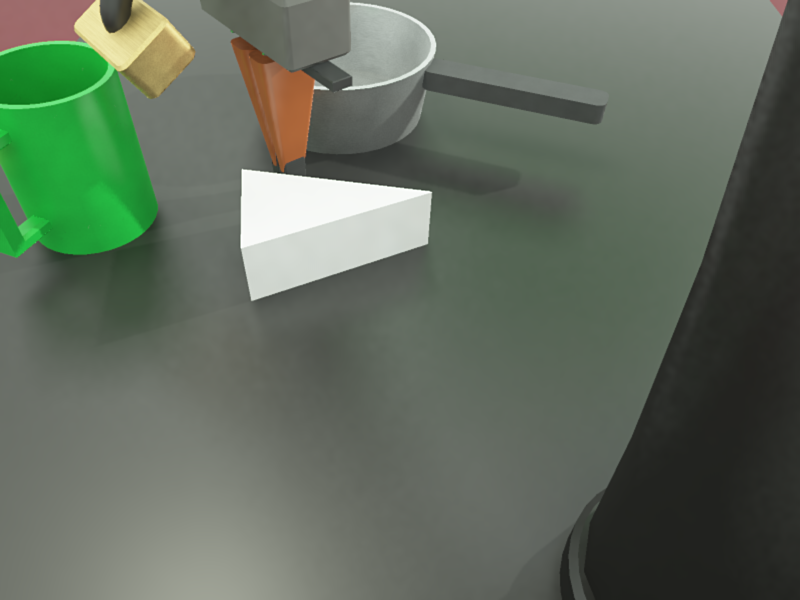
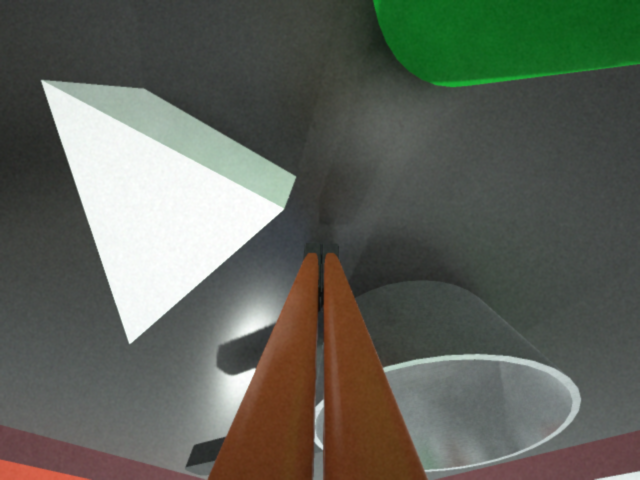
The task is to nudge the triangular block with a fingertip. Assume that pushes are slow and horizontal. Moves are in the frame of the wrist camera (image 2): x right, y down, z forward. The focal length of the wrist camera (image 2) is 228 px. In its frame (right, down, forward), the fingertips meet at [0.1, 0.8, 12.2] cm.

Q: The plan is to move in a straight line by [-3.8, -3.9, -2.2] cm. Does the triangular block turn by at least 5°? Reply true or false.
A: true
